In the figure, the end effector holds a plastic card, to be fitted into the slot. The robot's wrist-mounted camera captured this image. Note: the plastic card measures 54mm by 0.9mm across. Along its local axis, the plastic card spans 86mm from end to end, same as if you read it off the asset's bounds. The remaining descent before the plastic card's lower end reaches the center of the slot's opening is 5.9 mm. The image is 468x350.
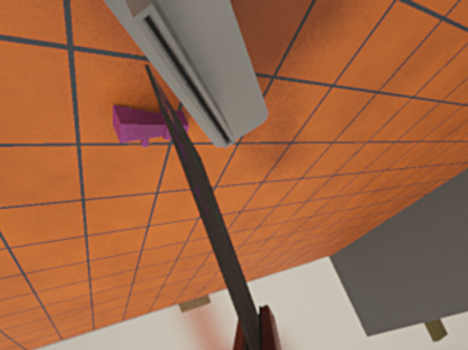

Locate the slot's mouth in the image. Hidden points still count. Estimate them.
(199, 98)

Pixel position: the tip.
(180, 124)

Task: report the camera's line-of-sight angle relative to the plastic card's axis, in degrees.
61

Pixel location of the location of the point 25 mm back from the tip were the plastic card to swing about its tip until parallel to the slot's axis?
(211, 193)

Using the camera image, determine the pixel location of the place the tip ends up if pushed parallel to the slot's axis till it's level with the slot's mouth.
(173, 108)

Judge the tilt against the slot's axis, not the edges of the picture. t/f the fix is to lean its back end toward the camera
true

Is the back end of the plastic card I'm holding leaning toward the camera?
No.

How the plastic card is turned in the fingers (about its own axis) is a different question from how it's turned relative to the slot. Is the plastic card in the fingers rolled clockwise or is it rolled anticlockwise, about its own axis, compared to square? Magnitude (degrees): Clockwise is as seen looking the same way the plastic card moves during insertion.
10° clockwise

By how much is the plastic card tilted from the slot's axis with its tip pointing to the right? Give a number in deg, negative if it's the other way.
4

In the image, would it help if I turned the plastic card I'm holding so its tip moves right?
No

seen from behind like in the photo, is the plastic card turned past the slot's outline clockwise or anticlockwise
clockwise

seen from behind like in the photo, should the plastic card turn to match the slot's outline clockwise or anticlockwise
anticlockwise
